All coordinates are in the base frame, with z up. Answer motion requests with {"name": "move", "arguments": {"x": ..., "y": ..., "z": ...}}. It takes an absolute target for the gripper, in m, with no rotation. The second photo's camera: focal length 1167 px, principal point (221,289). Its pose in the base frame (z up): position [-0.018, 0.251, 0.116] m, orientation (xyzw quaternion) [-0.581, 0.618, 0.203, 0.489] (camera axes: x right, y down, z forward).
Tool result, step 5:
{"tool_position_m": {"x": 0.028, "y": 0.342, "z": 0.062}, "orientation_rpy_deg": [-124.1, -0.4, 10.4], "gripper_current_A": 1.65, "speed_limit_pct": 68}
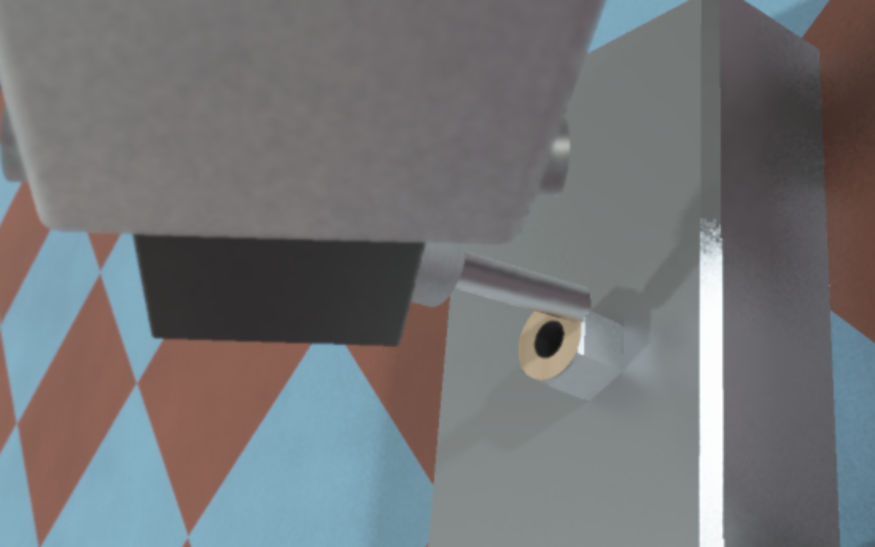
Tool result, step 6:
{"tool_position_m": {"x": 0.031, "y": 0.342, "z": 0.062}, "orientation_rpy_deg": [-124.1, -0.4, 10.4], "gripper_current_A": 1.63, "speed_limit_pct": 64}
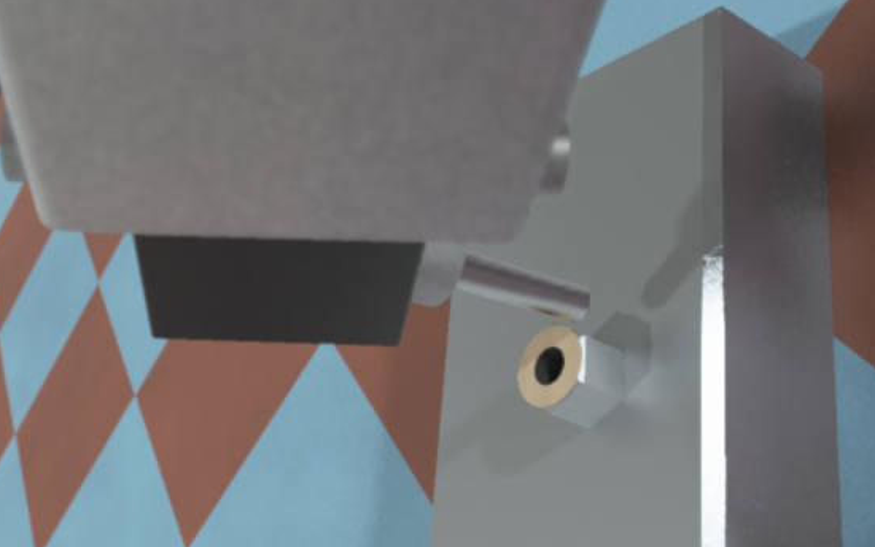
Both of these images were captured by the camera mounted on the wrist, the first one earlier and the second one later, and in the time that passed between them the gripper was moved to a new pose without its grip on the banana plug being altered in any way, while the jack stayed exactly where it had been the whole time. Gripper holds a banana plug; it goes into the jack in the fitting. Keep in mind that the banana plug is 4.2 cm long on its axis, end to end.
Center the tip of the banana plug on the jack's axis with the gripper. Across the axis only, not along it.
{"name": "move", "arguments": {"x": 0.025, "y": 0.347, "z": 0.062}}
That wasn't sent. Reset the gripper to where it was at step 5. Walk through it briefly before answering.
Now at {"x": 0.031, "y": 0.342, "z": 0.062}
Move by {"x": -0.003, "y": 0.000, "z": 0.000}
x: 0.031 - 0.003 = 0.028
y: 0.342 + 0.000 = 0.342
z: 0.062 + 0.000 = 0.062
So: {"name": "move", "arguments": {"x": 0.028, "y": 0.342, "z": 0.062}}
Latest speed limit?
64%
